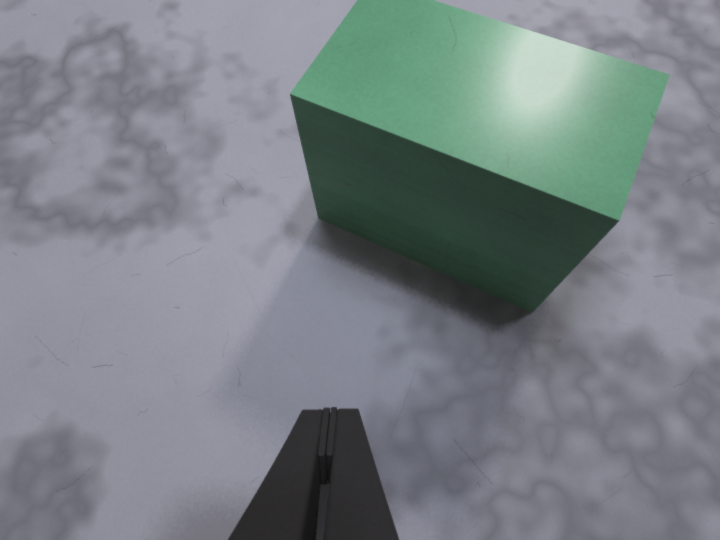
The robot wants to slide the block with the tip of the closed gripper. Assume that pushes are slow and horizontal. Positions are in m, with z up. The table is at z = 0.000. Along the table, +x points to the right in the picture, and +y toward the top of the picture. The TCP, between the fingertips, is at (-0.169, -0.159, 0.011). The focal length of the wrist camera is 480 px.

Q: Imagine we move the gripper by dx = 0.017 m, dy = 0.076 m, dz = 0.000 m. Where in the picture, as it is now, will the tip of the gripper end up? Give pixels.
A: (396, 147)

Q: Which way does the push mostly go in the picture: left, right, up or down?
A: up

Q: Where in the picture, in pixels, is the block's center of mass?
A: (458, 161)

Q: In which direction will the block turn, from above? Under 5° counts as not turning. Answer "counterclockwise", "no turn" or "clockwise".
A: clockwise
